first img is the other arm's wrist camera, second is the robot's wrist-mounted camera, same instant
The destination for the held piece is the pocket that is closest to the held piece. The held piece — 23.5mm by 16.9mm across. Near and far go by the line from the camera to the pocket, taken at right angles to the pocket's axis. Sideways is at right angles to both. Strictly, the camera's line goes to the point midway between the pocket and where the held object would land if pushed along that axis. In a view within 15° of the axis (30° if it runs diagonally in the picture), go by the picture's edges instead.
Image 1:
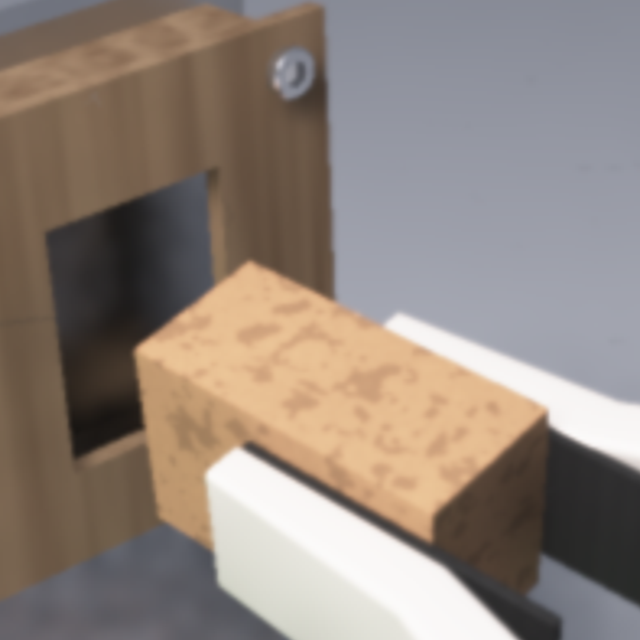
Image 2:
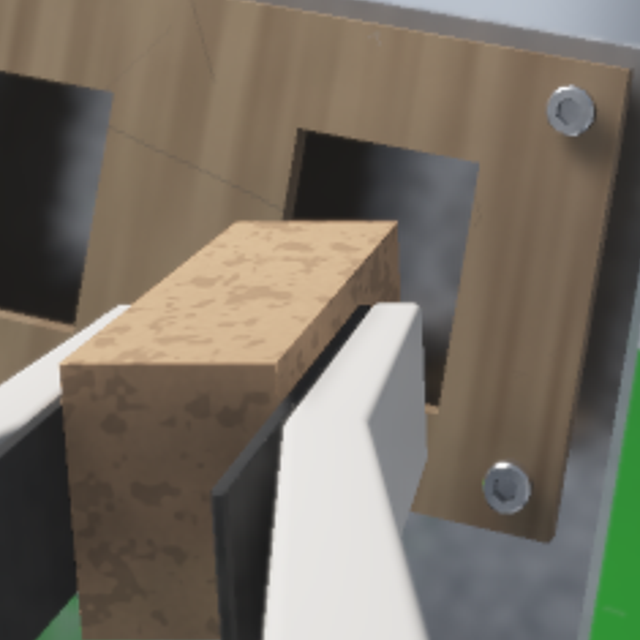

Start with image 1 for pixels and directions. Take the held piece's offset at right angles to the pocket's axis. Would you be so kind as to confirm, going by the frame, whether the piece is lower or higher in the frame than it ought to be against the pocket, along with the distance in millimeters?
Lower, 3.3 mm
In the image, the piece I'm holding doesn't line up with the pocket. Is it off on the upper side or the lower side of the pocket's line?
lower
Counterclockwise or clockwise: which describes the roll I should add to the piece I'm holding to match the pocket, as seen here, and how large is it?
Clockwise, 9°.
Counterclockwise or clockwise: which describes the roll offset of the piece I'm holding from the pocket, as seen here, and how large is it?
Counterclockwise, 9°.
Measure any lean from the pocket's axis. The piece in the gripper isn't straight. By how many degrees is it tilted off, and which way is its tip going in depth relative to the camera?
13°, tip toward the camera
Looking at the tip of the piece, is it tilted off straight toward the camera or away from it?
Toward
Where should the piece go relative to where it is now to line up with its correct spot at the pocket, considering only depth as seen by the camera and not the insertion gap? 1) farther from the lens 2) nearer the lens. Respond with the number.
2
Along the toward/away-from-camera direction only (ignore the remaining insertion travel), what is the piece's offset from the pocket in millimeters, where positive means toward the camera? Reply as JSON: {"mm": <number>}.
{"mm": -3.3}
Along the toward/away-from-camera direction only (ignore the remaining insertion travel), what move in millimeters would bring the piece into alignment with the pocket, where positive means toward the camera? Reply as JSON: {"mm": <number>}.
{"mm": 3.3}
